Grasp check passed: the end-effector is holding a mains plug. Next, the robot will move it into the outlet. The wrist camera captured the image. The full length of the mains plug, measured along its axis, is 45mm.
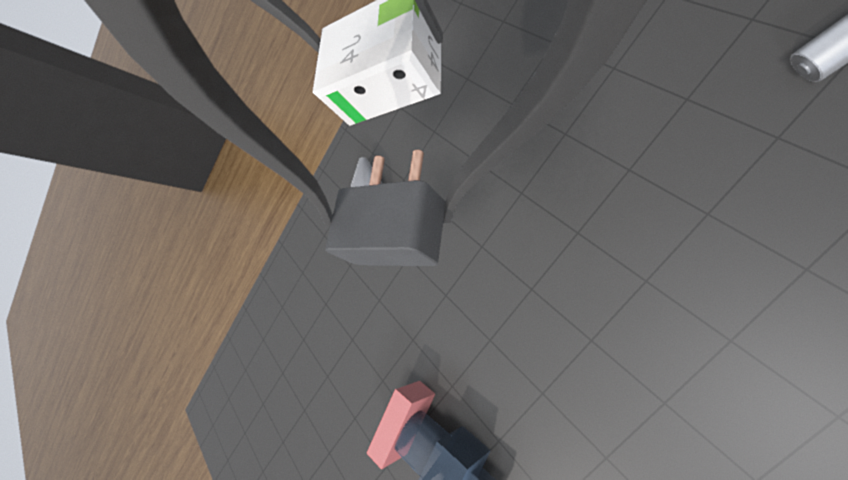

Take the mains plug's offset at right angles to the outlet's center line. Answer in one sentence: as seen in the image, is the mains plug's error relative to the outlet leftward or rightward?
Its error is rightward.
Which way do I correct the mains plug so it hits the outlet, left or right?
left
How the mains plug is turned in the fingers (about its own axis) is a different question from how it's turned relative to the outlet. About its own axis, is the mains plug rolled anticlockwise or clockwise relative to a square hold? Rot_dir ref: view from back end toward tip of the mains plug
anticlockwise
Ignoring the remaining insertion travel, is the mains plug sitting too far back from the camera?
Yes.
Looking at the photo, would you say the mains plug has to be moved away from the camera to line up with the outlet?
No
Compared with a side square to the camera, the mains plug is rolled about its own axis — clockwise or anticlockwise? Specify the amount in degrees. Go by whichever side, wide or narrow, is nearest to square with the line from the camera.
anticlockwise, 36°
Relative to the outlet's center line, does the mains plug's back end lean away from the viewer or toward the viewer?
away
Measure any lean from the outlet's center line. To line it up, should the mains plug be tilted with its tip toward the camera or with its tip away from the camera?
Tilt it 4° with its tip away from the camera.
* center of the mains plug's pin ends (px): (398, 154)
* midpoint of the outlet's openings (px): (378, 82)
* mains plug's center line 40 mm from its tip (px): (382, 246)
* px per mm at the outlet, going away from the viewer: 1.8
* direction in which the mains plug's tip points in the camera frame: [0.14, -0.95, 0.28]
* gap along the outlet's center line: 23.8 mm
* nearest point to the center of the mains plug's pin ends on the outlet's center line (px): (374, 132)
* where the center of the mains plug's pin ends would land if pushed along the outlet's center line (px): (401, 108)
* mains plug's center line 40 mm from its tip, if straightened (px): (393, 245)
